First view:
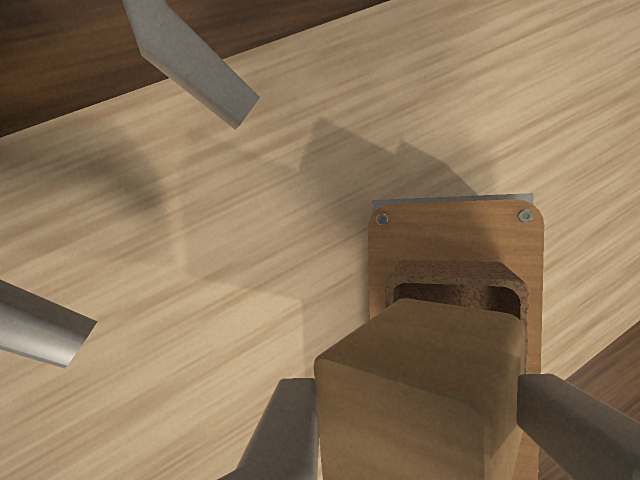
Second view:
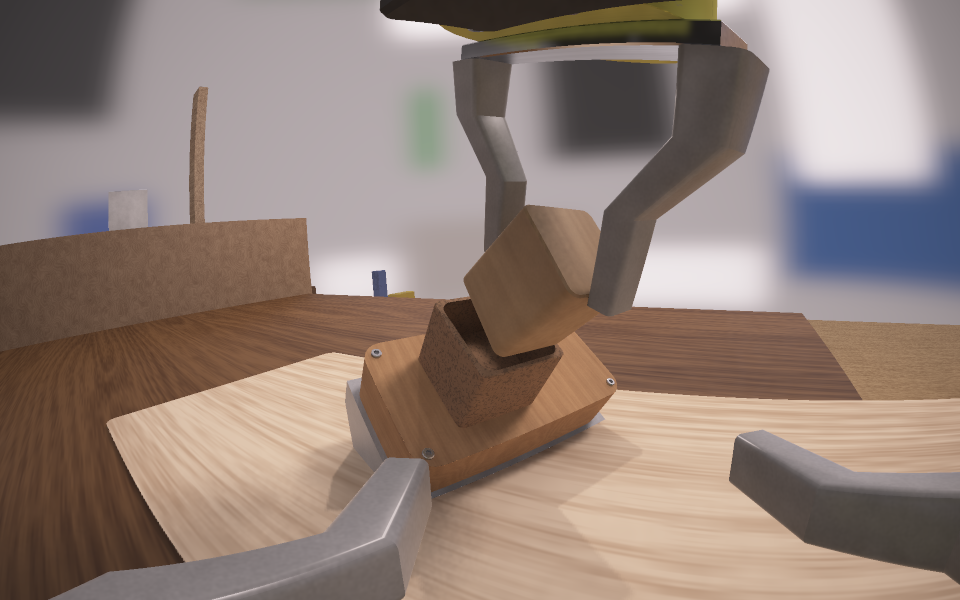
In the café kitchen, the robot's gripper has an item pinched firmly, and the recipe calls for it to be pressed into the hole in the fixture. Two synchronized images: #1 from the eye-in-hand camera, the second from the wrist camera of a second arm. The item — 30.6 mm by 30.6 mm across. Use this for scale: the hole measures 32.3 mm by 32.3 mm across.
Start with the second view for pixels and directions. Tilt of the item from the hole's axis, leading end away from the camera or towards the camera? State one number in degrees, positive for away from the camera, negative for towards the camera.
9
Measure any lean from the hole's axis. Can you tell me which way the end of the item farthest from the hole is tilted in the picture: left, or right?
Right
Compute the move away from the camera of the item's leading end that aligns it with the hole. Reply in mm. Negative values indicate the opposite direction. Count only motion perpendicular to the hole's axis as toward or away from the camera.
-2
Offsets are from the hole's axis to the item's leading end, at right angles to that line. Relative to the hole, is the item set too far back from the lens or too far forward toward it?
Too far back from the lens, 2 mm.
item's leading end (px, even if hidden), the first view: x=453, y=362
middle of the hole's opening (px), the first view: x=452, y=342
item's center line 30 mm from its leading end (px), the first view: x=403, y=436
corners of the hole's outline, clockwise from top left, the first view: x=391, y=282, x=521, y=287, x=518, y=409, x=392, y=390
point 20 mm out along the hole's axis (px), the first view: x=455, y=378
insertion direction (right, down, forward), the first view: [0.33, -0.09, 0.94]
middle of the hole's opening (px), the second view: x=500, y=328
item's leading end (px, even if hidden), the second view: x=512, y=310
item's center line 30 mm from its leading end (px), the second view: x=568, y=260
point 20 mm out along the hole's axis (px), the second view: x=520, y=283
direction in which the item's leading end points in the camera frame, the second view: [-0.50, 0.51, 0.70]
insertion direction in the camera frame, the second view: [-0.30, 0.75, 0.59]
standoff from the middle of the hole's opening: 8 mm
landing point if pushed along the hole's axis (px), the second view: x=504, y=327
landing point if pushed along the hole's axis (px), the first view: x=452, y=350
